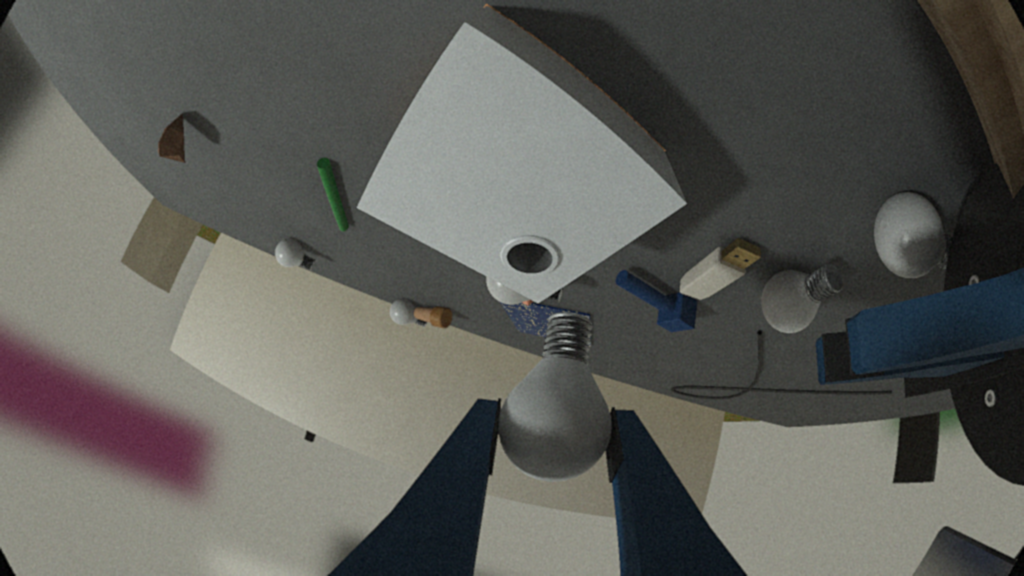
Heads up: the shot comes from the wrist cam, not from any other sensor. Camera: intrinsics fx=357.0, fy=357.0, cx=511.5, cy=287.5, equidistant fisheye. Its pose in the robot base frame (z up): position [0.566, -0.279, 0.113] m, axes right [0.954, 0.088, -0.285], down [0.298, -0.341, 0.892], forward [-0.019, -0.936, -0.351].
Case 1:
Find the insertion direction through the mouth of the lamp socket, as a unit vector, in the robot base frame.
[-0.16, -0.29, -0.94]

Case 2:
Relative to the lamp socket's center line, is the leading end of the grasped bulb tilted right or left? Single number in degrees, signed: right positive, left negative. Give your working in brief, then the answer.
Leading end at (570, 321)
30 mm back along its center line: (553, 436)
If it were straight, that would be at (568, 433)
The difference has a component of 13.7 px left
At about 4.36 px/mm, that's 13.7 / 4.36 = 3.1 mm
Its tail end leans asin(3.1 / 30) = 6° that way, so its leading end points right
Answer: 6

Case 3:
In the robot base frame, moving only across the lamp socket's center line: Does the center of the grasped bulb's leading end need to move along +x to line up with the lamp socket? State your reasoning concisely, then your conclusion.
Move right ≈ -11.8 mm, along [0.96, 0.17, -0.21]
Move to the far side ≈ -3.9 mm, along [0.22, -0.94, 0.25]
x: -11.8 × 0.96 + -3.9 × 0.22 = -12.2 mm
Answer: no

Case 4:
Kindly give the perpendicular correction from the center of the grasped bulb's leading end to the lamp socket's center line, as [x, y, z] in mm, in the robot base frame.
[-12.3, 1.6, 1.5]

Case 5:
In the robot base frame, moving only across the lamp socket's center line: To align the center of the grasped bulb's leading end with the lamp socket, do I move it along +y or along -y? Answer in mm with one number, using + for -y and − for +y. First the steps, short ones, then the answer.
Move right ≈ -11.8 mm, along [0.96, 0.17, -0.21]
Move to the far side ≈ -3.9 mm, along [0.22, -0.94, 0.25]
y: -11.8 × 0.17 + -3.9 × -0.94 = 1.7 mm
Answer: -1.7

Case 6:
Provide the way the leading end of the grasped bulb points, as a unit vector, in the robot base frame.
[-0.09, -0.11, -0.99]

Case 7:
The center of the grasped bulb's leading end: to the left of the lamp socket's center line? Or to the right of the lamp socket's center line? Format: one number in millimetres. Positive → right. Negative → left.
11.8

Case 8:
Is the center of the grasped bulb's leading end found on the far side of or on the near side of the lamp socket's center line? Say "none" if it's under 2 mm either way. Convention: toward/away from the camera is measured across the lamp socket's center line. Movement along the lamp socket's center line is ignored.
far side

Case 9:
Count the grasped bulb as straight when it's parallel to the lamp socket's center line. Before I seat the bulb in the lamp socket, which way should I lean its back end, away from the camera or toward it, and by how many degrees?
Toward the camera, by 10 degrees.

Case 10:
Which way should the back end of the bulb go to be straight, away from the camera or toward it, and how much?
Toward the camera, 10 degrees.

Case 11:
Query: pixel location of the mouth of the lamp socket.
(529, 258)

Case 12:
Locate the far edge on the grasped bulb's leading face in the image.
(569, 329)

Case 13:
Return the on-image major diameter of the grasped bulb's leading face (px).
44 px

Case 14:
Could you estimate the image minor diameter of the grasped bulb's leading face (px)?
17 px

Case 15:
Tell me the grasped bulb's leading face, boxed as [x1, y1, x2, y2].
[548, 311, 592, 329]

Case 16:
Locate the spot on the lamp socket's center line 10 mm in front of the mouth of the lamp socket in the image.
(527, 286)

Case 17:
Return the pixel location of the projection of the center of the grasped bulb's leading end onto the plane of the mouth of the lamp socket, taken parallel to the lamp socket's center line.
(570, 269)

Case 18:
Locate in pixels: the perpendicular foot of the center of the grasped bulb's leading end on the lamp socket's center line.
(525, 310)
